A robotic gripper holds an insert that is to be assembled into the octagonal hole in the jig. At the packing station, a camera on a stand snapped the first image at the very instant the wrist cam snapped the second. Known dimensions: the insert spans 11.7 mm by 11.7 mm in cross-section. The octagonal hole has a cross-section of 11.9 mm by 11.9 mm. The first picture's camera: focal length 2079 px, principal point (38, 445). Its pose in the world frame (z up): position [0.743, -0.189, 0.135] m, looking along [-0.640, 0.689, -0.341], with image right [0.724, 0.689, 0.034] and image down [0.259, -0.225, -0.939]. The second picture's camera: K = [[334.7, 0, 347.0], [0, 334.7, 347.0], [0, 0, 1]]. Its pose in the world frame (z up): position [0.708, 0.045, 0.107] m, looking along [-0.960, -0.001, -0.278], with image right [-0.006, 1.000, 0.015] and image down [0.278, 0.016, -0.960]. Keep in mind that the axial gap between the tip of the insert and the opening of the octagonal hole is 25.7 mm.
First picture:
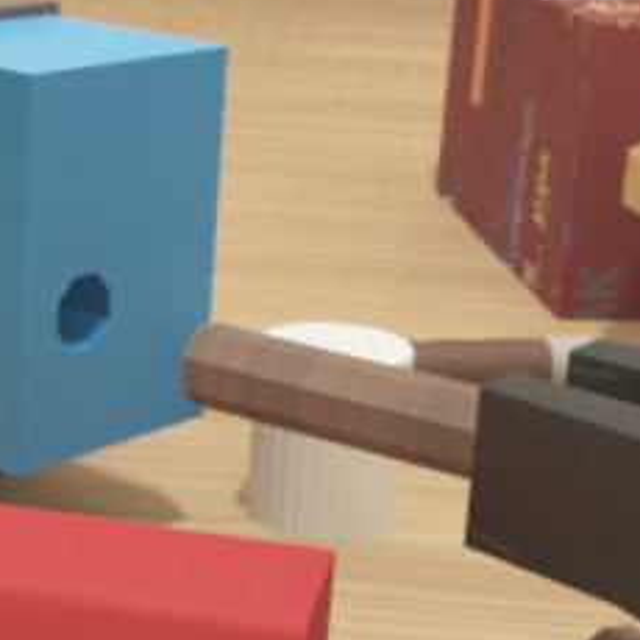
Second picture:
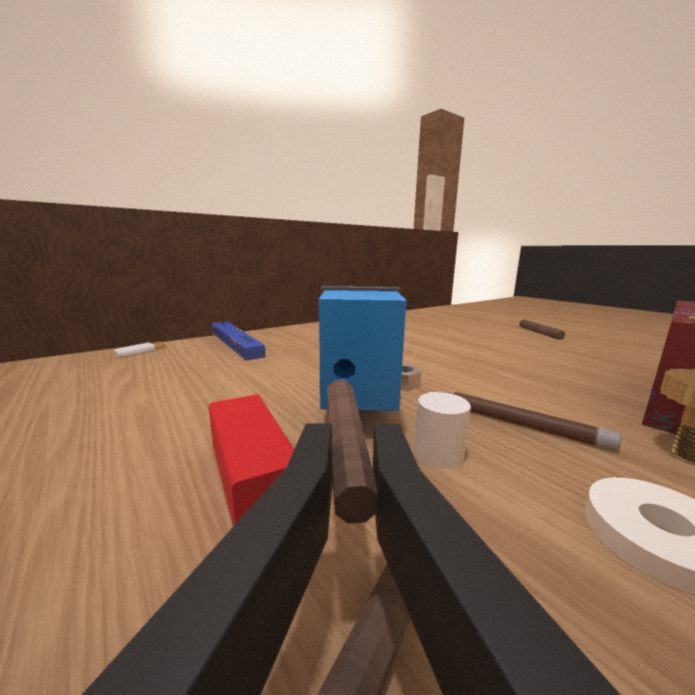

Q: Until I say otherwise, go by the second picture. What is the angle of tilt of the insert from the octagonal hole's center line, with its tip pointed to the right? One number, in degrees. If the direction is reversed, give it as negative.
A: -6

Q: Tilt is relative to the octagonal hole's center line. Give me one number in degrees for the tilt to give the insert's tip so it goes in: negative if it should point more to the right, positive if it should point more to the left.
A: -6°

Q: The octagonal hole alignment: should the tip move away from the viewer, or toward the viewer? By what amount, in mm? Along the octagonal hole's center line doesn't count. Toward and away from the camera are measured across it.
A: 1.8 mm toward
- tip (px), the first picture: (204, 363)
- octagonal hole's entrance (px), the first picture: (84, 311)
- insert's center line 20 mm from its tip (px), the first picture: (321, 393)
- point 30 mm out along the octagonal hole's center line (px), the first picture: (234, 357)
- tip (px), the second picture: (339, 391)
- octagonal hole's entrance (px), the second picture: (344, 369)
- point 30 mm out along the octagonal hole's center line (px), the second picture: (342, 391)
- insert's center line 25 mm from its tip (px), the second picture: (343, 416)
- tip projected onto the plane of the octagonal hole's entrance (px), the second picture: (341, 372)
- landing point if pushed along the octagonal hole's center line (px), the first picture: (77, 324)

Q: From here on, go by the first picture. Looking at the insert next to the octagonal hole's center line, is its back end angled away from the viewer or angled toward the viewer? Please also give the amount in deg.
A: 5° away

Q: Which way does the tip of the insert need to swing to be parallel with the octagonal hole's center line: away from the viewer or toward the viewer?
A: away
